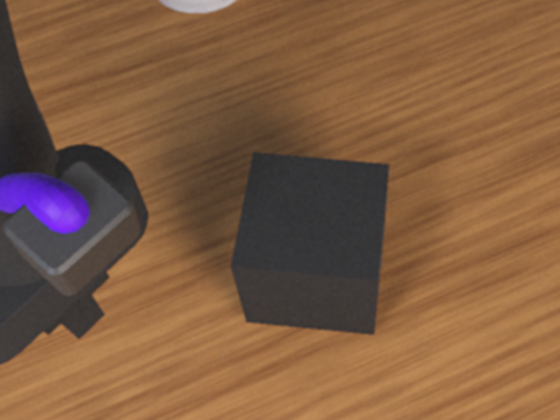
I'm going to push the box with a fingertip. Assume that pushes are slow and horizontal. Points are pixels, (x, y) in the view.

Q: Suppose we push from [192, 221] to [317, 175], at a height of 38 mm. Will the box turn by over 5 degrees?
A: Yes.
